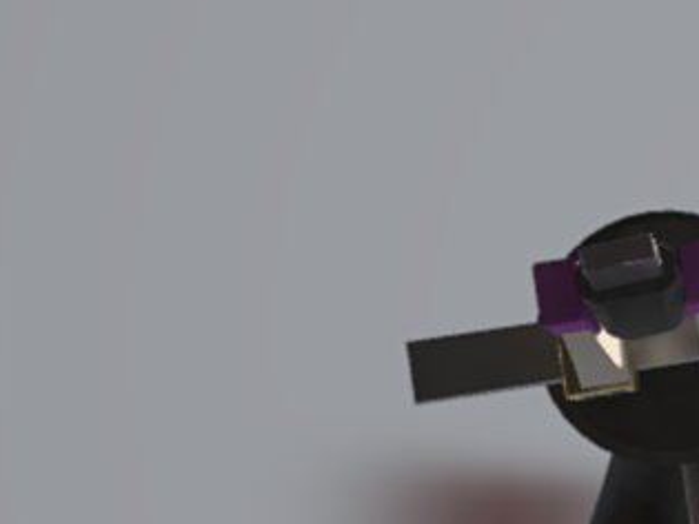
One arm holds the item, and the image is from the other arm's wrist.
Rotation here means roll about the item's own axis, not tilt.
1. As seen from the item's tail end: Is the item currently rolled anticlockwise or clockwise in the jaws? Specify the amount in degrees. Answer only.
Clockwise, 4.8°
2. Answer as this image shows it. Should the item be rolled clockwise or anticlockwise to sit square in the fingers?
Clockwise
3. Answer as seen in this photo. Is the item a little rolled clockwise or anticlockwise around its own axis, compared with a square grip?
Anticlockwise
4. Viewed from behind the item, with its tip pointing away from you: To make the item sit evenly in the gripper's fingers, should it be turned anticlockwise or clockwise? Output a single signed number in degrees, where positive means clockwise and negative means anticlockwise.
-4.8
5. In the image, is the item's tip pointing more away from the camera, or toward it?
Toward
